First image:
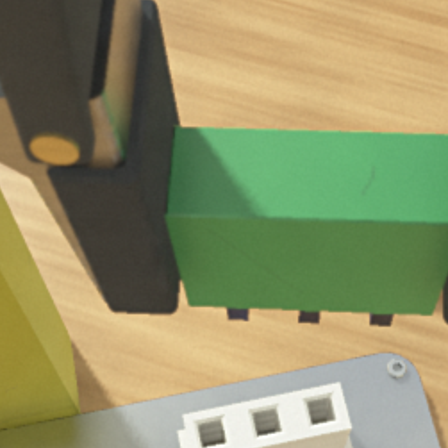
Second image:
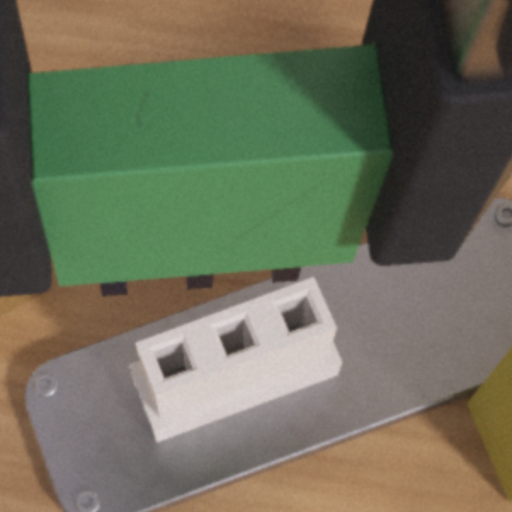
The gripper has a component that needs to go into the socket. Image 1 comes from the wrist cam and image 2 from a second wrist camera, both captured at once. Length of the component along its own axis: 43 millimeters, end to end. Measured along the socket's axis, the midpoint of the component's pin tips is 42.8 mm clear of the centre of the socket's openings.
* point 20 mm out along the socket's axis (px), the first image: (268,389)
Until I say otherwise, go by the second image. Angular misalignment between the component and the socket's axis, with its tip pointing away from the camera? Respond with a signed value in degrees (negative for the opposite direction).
-1
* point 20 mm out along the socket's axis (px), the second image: (236,294)
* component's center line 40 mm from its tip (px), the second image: (206,124)
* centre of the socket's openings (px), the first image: (267,421)
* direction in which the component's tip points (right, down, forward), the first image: [0.04, 0.28, 0.96]
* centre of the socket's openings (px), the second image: (235,335)
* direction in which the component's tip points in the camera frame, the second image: [0.04, 0.28, 0.96]
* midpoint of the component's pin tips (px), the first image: (309,313)
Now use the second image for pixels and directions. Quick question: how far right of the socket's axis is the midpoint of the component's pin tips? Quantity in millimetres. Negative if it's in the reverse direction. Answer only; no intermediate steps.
-5.7
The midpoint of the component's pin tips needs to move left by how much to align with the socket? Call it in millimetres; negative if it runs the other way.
-5.7
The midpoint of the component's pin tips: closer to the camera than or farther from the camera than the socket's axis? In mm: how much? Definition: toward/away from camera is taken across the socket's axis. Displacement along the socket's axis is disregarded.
closer, 6.1 mm
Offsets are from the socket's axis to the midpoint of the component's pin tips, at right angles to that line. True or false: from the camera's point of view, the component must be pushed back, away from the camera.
True
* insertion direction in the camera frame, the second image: [0.08, 0.25, 0.96]
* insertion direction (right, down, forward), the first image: [-0.01, 0.29, 0.96]
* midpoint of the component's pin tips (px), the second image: (198,277)
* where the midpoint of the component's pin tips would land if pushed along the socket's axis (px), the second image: (204,368)
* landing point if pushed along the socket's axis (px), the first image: (296,398)
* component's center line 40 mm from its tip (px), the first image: (315,185)
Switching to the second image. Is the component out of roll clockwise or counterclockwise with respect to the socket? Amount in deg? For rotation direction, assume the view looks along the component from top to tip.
clockwise, 16°
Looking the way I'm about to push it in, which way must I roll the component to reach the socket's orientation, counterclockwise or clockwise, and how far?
Counterclockwise, 16°.
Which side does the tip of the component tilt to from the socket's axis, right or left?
left
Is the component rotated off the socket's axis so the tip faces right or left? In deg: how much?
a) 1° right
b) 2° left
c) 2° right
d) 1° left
b
